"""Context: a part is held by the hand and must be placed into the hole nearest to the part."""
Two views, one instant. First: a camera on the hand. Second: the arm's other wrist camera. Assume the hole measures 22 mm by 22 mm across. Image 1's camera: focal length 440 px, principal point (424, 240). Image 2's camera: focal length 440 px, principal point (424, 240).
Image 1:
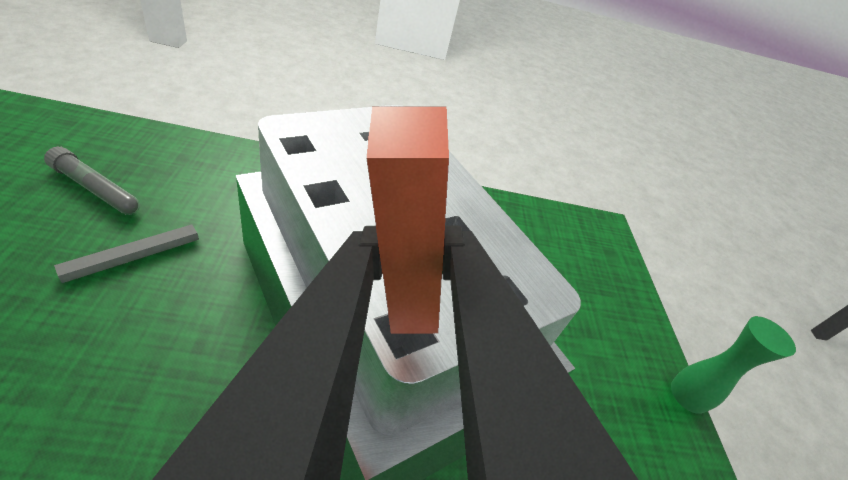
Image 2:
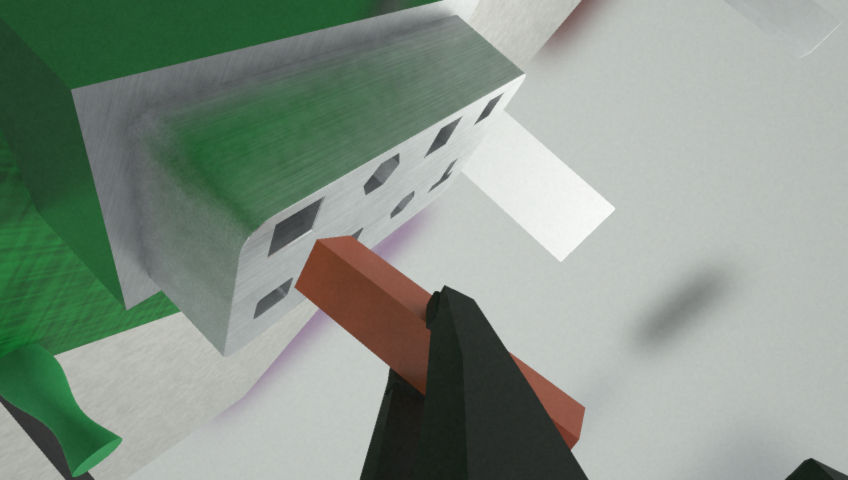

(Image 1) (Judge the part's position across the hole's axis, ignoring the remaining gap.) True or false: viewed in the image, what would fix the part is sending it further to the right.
False
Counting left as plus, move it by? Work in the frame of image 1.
1.1 mm
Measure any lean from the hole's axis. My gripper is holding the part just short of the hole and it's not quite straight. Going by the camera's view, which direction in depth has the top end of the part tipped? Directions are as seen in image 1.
Toward the camera
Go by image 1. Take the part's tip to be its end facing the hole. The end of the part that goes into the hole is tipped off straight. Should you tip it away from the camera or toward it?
toward
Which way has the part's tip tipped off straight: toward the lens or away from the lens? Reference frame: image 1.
Away from the lens, by 11.1°.
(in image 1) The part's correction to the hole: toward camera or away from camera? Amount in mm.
Away from camera, 1.0 mm.
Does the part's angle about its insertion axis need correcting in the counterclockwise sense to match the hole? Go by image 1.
Yes.
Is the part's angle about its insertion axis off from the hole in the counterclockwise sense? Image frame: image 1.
No.
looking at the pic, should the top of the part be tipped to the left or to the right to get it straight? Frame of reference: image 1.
right
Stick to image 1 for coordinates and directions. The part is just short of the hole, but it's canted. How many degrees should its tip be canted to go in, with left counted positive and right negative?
+9.5°
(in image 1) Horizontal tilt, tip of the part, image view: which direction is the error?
Right
